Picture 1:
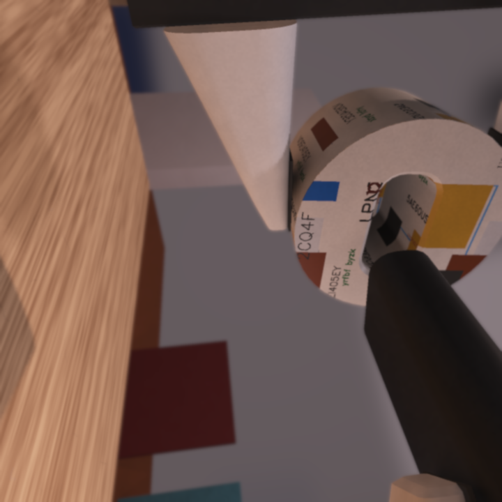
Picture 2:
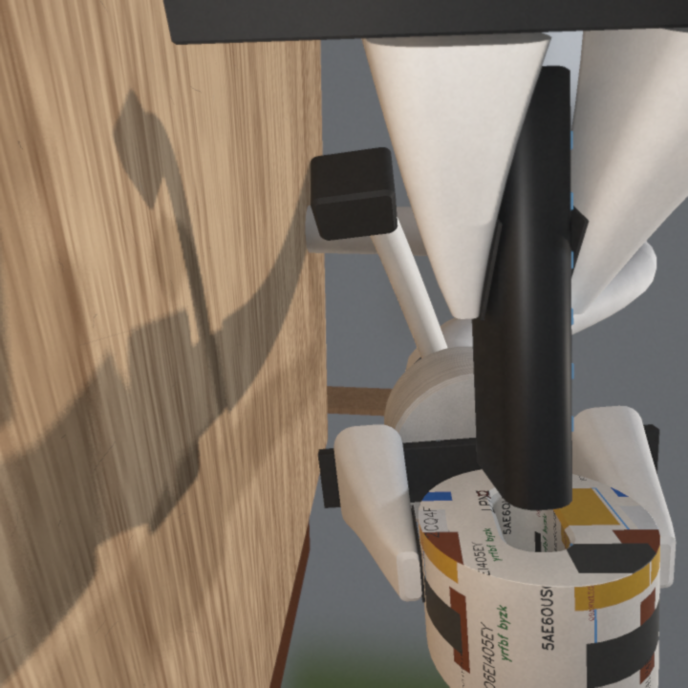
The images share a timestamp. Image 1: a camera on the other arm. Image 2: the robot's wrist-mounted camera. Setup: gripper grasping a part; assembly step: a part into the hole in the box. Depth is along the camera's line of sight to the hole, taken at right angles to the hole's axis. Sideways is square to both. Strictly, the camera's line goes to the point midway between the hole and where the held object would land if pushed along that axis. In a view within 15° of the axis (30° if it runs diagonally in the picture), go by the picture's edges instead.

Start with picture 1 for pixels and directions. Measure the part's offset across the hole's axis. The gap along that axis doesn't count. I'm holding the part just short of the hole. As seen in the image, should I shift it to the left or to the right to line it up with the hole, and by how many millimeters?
To the right, 10.1 mm
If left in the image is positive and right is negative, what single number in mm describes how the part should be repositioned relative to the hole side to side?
-10.1 mm
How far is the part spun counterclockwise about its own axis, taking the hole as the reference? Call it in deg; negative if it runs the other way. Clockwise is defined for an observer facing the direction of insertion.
8.5
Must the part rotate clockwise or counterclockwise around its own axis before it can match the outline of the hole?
Clockwise
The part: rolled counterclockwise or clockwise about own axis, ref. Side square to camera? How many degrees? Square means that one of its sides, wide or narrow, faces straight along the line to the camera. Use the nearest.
Clockwise, 25.7°
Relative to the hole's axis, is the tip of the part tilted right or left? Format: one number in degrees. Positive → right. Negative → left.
-0.8
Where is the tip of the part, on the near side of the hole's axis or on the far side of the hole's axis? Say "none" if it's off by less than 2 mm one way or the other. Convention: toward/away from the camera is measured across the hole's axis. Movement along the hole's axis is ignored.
Far side
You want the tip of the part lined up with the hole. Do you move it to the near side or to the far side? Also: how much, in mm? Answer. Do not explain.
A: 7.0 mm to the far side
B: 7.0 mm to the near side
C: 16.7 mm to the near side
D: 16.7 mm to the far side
B
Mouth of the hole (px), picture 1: (398, 230)
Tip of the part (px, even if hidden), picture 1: (394, 298)
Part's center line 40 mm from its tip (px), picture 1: (478, 453)
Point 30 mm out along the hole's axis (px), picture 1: (448, 302)
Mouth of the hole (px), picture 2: (526, 514)
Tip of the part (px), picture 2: (520, 478)
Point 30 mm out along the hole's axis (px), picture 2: (523, 410)
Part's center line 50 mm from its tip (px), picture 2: (515, 276)
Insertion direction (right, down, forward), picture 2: [0.09, 0.98, 0.16]
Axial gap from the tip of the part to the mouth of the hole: 16.2 mm
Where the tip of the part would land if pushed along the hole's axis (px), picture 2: (522, 538)
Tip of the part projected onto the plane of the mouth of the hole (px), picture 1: (375, 262)
